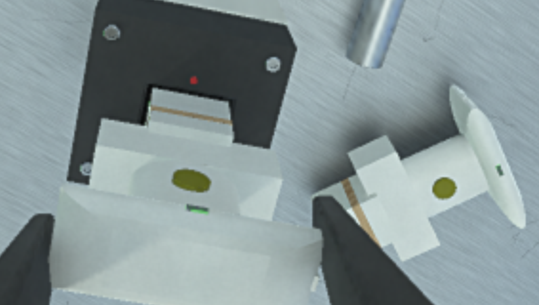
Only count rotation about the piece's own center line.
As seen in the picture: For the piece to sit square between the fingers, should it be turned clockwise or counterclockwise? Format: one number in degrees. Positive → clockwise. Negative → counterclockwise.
-15
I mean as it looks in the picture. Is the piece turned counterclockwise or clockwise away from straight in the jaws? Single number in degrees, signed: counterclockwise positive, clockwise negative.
-15
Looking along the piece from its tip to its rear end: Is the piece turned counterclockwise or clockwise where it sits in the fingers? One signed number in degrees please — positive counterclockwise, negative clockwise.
15
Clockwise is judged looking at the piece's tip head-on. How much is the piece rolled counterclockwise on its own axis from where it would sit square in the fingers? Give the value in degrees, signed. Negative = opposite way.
15
